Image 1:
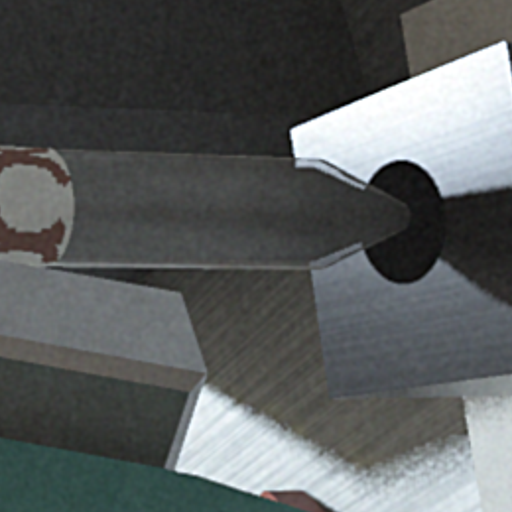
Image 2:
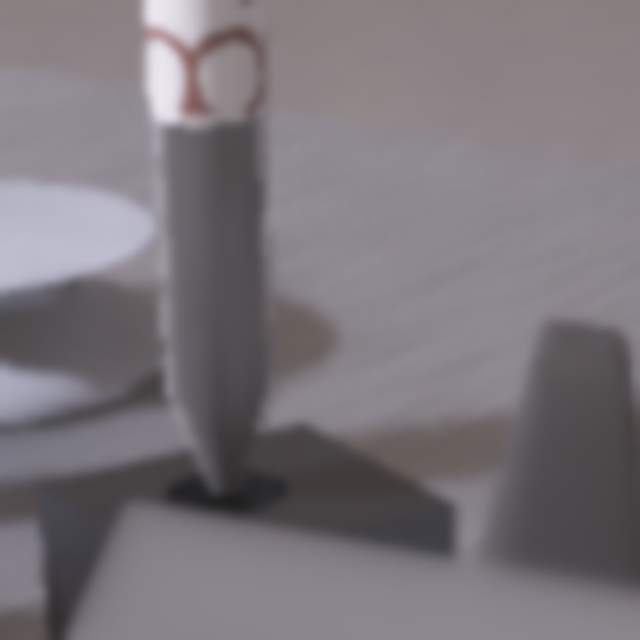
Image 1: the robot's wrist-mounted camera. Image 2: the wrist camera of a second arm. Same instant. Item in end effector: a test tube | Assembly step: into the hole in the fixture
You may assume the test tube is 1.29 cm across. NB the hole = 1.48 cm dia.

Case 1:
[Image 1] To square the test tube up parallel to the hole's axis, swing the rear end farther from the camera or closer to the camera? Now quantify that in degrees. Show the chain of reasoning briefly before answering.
If it were straight, the test tube would be seen about 50° from end-on
It's seen about 50° from end-on
Its rear end leans 50 - 50 = 0°
So: 0°

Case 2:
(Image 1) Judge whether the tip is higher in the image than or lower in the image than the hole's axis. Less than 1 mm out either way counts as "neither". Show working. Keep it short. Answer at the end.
Tip at (400, 216), hole at (400, 221)
Gap along the axis ≈ 0.2 mm
Pushed straight in, it lands at (401, 216)
Its miss has a component of 5.7 px up in the image
Scale that way ≈ 8.5 px/mm
Offset = 5.7 / 8.5 = 0.7 mm
So: neither

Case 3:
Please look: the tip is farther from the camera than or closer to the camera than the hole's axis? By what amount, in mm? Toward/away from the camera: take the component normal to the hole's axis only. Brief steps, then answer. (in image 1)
Image 1: tip at (400, 216), hole at (400, 221)
Image 2: tip at (227, 488), hole at (226, 491)
Let g be the gap along the axis, d the offset away from image 1's camera, and s the offset downward in image 1
s ≈ -0.7 mm
In image 1 it looks 0.0 mm out along the axis: 0.77 g + 0.64 d = 0.0
In image 2 it looks 0.0 mm across the axis (right is positive): -0.96 d + 0.27 s = 0.0
Solving: g = 0.2 mm, d = -0.2 mm
So: Closer, 0.2 mm

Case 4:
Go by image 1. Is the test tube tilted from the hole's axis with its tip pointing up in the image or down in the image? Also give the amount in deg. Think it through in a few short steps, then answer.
Tip at (400, 216)
30 mm back along its center line: (174, 210)
If it were straight, that would be at (175, 211)
The difference has a component of 0.5 px up in the image
At about 8.89 px/mm, that's 0.5 / 8.89 = 0.1 mm
Its rear end leans asin(0.1 / 30) = 0° that way
So: 0°
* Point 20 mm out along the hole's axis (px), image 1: (252, 218)
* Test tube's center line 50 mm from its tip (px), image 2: (208, 76)
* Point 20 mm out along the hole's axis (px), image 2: (219, 331)
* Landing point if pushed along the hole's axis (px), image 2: (227, 489)
